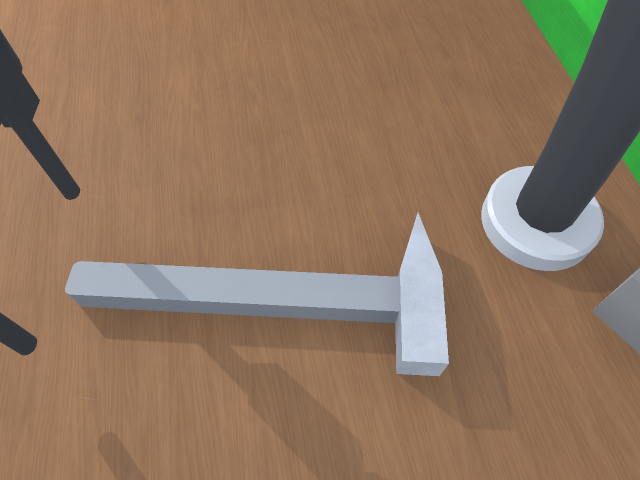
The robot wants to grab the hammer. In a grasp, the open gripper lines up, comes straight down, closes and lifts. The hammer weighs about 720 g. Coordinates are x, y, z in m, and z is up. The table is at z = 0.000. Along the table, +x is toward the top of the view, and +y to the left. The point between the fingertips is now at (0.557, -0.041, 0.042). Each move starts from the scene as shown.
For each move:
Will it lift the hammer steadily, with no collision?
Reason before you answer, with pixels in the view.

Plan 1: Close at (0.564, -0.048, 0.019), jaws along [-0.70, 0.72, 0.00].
Open fingertips: (11, 316) and (138, 227)
Their height above the table: 0.019 m
Way in: clear.
The fingers overlap it by 0.003 m from their tips.
They meet a corner or a slope.
That's too steep for friction to hold.
Answer: No.

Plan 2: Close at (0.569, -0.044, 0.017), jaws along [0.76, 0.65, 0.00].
Open fingertips: (45, 219) and (110, 314)
Their height above the table: 0.017 m
Way in: clear.
The fingers overlap it by 0.006 m from their tips.
They meet a corner or a slope.
That's too steep for friction to hold.
Answer: No.
